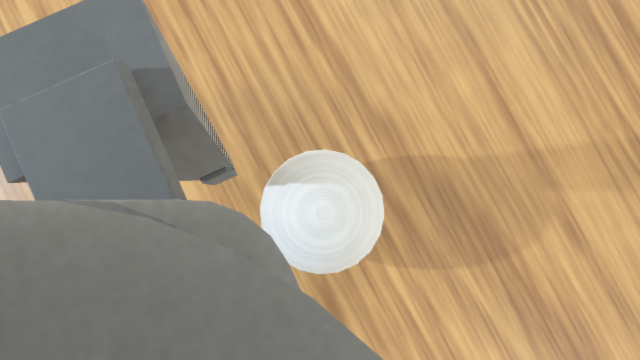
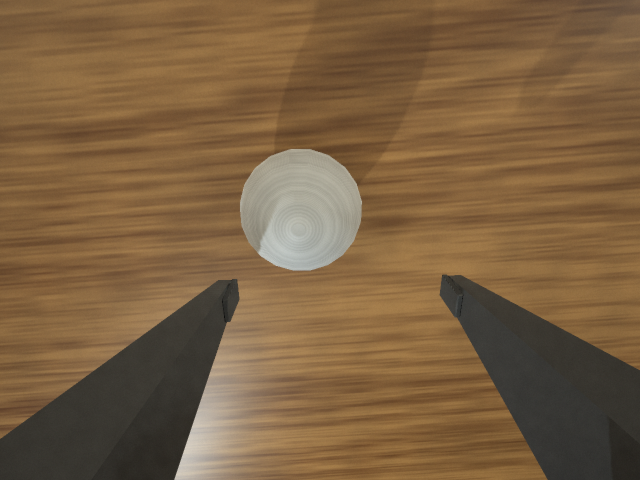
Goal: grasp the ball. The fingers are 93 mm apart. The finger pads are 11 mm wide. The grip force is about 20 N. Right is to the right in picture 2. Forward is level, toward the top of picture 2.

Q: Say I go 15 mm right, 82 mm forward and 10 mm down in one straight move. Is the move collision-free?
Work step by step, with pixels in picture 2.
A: Path of the gripper's tip: (339, 286) to (380, 93)
Height above the table: 47 mm to 37 mm
After 28 mm, a finger hits the ball at (246, 228).
Answer: No.
